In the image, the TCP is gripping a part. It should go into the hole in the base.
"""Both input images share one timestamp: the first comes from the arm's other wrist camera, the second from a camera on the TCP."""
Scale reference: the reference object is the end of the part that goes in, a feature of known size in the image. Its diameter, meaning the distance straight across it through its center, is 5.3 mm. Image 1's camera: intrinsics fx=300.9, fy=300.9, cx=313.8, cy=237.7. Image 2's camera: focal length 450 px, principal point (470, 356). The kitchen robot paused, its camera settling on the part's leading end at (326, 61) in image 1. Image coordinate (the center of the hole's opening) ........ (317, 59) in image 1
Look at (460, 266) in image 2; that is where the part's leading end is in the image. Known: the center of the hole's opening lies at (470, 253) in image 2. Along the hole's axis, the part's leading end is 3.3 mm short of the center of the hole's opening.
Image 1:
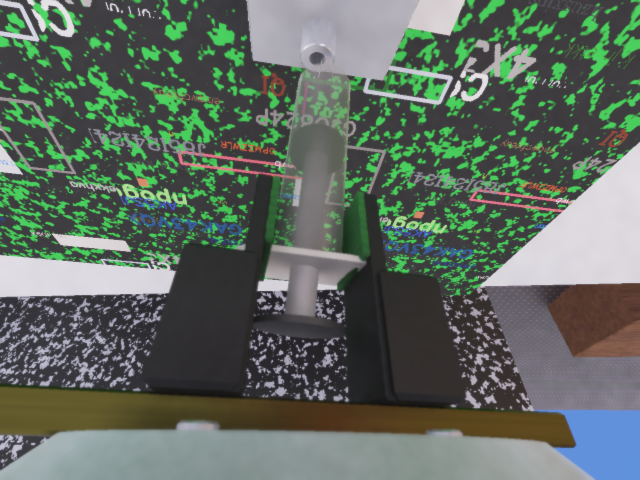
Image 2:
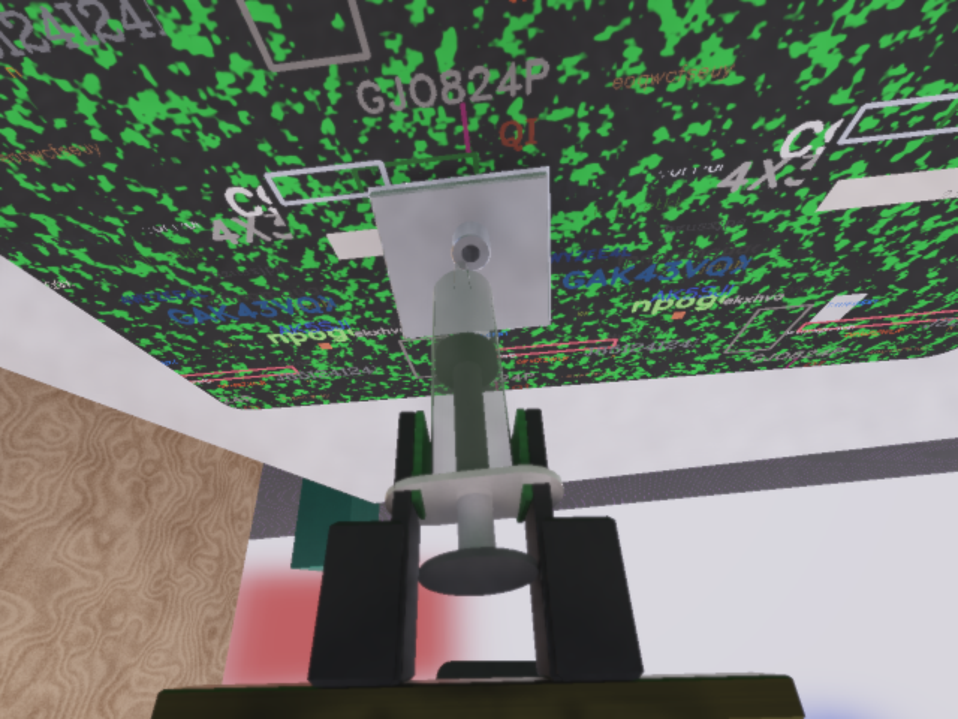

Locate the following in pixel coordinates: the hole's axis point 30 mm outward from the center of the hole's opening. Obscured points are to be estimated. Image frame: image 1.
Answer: (311, 126)
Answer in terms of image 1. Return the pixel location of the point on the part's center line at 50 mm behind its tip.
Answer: (315, 167)
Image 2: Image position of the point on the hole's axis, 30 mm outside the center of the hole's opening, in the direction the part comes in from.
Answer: (469, 297)
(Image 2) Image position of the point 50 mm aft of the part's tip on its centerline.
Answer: (467, 380)
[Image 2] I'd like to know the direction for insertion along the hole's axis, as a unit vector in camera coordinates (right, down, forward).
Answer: [0.01, -0.59, 0.81]
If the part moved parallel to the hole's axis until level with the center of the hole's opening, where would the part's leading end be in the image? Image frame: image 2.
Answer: (461, 262)
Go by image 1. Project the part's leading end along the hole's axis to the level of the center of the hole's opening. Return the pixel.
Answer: (327, 54)
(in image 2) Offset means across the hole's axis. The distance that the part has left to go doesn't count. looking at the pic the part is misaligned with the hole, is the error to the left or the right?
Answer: to the left
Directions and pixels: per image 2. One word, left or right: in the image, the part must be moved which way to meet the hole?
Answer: right
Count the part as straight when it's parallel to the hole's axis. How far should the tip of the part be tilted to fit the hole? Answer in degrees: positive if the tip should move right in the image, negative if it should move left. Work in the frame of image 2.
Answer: +4°
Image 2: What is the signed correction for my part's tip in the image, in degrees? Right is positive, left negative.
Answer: 4°
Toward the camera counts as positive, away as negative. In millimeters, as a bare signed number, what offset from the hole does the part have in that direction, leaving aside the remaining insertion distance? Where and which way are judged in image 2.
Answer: -3.3
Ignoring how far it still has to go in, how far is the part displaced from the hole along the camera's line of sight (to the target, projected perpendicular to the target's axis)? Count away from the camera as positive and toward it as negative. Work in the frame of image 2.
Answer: +3.3 mm
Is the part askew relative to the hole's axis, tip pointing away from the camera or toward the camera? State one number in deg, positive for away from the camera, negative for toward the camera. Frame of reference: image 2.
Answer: -10
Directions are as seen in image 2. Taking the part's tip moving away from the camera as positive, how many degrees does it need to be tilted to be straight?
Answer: 10°
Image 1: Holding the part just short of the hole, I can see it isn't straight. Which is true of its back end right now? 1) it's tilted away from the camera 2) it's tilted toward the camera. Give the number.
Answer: 2
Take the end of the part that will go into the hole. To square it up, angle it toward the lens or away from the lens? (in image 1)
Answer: Toward the lens
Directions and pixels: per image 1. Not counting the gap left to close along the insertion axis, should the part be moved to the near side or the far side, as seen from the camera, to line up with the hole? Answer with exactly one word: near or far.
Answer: far
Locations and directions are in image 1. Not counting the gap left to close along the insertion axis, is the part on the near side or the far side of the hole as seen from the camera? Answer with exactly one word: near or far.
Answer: near
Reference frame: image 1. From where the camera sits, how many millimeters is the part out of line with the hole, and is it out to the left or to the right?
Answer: 3.8 mm, to the right
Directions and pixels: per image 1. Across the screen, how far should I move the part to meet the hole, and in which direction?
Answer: 3.8 mm to the left
